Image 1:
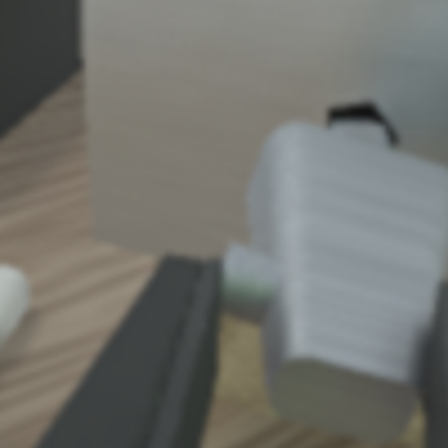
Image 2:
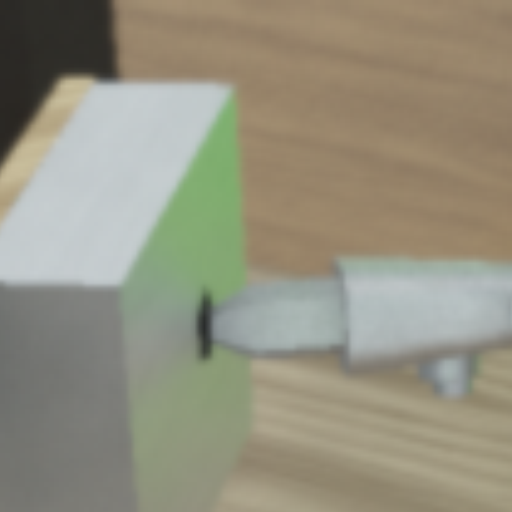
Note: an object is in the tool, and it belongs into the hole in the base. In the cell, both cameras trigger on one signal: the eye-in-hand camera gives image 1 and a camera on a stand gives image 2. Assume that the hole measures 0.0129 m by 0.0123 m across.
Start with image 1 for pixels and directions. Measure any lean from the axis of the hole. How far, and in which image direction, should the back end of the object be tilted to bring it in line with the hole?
16° to the left
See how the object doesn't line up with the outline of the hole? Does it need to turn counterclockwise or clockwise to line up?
counterclockwise
